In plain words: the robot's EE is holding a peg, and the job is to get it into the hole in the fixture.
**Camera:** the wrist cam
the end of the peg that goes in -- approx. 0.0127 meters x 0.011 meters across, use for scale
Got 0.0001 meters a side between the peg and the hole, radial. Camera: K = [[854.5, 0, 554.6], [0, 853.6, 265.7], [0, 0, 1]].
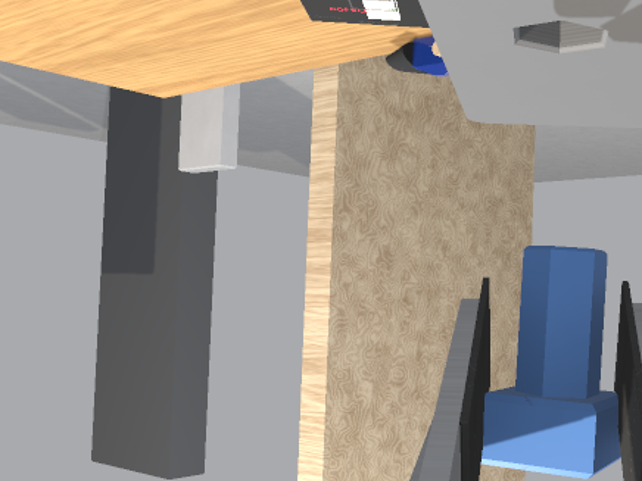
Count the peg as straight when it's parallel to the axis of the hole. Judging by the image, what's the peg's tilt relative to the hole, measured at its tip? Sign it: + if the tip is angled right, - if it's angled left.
1.8°

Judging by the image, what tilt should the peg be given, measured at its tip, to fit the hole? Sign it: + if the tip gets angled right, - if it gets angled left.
-1.8°

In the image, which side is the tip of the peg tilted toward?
Right

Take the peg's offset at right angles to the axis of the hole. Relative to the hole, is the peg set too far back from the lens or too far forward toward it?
Too far back from the lens, 12.9 mm.

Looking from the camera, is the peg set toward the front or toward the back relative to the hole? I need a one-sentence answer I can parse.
It is set toward the back.

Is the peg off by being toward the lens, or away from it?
Away from the lens, 12.9 mm.

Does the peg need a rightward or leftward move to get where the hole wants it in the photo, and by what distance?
Leftward, 1.6 mm

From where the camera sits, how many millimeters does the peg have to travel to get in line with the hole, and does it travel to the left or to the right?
1.6 mm, to the left
